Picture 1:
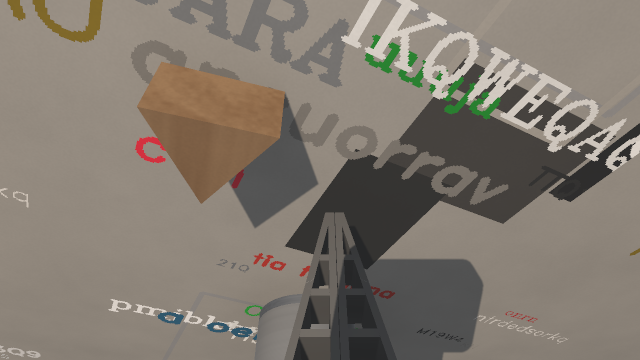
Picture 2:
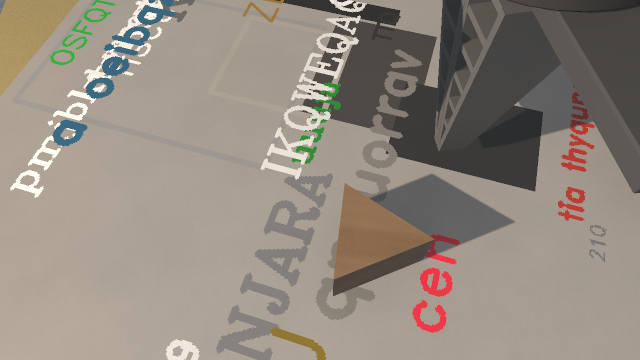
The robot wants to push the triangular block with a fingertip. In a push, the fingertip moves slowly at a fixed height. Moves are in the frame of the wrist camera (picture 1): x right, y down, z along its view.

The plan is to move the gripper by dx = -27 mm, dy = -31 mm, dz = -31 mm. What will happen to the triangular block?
It slides, and turns counterclockwise by about 40° (seen from above).

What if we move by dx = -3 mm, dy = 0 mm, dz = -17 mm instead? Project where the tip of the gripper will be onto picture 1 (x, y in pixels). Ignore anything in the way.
(327, 228)

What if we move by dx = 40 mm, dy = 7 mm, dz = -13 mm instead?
(457, 247)

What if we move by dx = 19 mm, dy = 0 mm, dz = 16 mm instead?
(381, 218)
